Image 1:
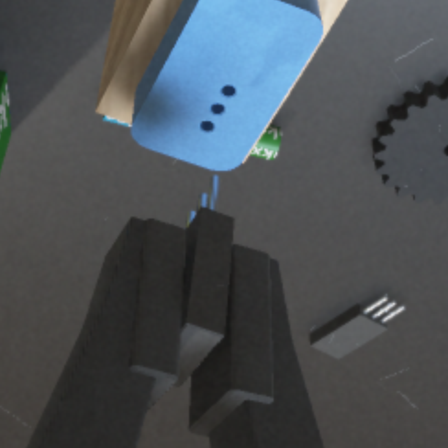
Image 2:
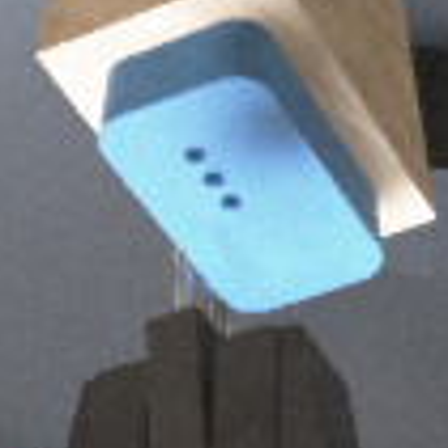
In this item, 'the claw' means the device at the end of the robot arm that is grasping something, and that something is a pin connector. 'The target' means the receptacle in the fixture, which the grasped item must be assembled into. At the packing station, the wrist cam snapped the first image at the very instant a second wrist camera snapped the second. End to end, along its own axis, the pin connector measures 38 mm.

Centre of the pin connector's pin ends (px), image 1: (203, 197)
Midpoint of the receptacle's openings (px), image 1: (217, 109)
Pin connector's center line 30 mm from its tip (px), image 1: (187, 321)
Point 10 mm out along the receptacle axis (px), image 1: (217, 142)
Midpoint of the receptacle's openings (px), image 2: (213, 180)
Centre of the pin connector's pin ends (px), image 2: (199, 279)
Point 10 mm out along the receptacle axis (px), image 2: (212, 234)
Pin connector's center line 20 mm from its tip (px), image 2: (209, 409)
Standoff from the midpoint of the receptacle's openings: 21.5 mm
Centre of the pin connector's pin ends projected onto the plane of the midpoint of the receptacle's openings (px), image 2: (204, 158)
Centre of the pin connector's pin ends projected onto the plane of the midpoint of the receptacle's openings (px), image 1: (204, 123)

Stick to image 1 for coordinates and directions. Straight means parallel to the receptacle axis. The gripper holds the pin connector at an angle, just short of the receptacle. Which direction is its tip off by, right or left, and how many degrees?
Right, 4 degrees

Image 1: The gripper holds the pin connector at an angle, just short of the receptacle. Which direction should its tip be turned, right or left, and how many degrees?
Left, 4 degrees

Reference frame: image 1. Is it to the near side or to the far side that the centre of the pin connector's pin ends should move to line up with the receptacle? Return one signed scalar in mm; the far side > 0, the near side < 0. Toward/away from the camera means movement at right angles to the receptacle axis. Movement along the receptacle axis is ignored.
-3.6

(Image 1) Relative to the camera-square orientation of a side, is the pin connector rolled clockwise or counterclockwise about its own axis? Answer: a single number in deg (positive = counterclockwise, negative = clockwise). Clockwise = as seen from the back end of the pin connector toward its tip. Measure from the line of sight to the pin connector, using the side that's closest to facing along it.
-19

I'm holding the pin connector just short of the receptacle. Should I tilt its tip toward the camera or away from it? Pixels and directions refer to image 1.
Toward the camera.

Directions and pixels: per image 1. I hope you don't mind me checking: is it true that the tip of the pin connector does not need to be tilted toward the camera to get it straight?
No

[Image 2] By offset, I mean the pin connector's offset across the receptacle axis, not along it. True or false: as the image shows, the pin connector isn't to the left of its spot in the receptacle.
False

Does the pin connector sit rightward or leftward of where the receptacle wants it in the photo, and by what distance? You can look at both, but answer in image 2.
Leftward, 1.4 mm

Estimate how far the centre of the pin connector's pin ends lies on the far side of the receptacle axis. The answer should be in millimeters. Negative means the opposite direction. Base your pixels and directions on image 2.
-4.2
